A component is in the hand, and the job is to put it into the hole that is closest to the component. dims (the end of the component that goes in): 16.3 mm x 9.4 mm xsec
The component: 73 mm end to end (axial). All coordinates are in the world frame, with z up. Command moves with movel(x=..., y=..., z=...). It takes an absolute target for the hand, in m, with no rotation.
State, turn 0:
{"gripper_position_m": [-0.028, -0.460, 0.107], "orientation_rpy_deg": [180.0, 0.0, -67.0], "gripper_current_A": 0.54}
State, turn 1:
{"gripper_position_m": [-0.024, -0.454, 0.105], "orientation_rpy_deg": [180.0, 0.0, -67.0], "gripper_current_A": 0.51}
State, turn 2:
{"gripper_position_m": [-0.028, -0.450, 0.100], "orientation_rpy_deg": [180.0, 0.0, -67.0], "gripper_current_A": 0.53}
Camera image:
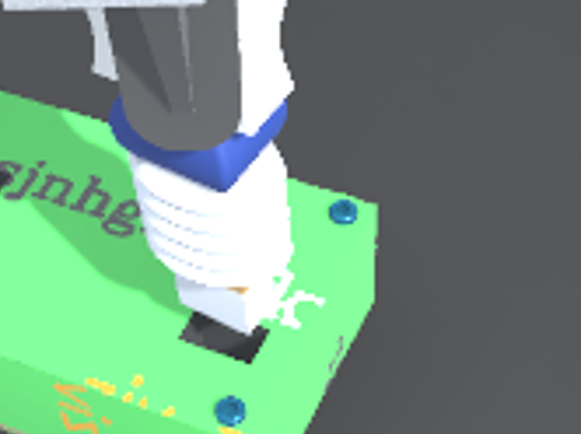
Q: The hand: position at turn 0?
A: [-0.028, -0.460, 0.107]

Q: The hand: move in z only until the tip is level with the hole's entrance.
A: movel(x=-0.028, y=-0.450, z=0.089)
